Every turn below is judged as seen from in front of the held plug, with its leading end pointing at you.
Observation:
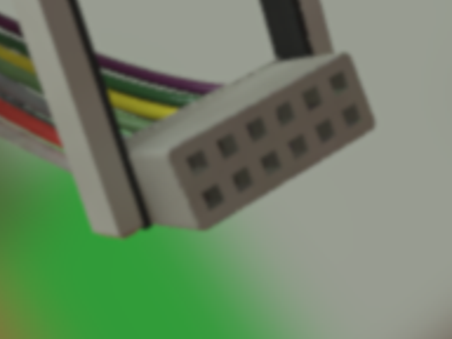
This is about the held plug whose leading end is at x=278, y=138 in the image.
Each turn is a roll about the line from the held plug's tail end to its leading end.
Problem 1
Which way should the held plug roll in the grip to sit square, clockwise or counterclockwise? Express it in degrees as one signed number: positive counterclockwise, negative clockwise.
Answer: -6
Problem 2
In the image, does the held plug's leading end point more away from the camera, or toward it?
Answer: toward
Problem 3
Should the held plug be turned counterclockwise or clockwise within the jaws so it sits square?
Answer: clockwise
